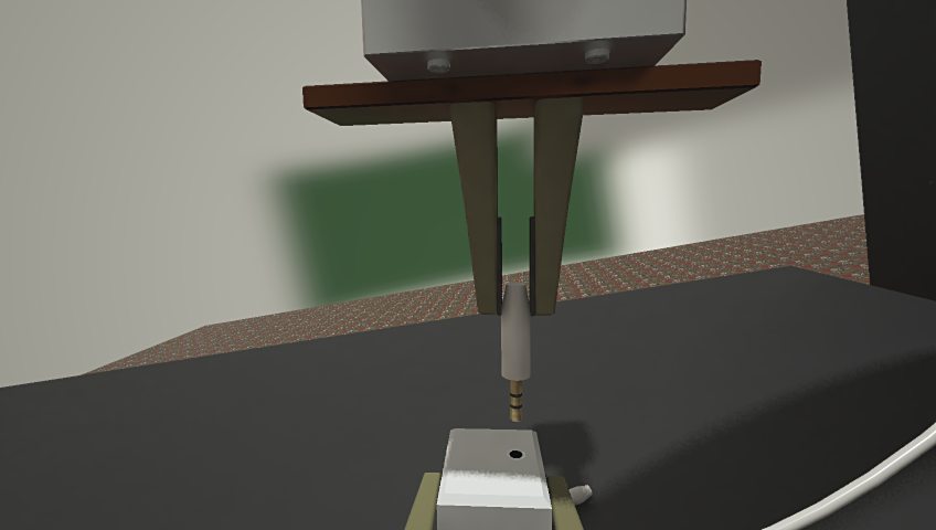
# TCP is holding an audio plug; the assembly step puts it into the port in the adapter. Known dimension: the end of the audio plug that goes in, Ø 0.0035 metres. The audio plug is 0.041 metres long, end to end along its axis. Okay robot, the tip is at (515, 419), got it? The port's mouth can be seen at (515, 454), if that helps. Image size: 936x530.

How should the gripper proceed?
It's lined up and straight, so slide it straight in.

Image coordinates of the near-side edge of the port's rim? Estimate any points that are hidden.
(515, 458)

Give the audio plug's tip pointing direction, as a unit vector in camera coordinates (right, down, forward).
[0.02, 0.99, 0.12]

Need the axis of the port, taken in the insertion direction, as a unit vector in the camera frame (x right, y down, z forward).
[0.02, 0.99, 0.12]

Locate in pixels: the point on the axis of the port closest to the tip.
(515, 420)

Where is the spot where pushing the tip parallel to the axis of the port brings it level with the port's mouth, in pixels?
(516, 454)

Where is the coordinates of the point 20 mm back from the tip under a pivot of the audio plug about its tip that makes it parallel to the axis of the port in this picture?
(515, 354)
